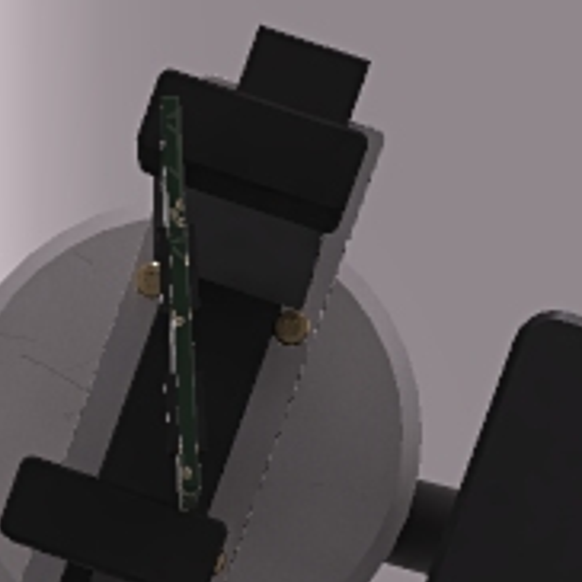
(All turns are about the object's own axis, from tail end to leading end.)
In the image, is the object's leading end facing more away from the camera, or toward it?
toward
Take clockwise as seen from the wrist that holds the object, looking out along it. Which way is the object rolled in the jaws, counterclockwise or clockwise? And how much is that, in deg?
clockwise, 23 degrees
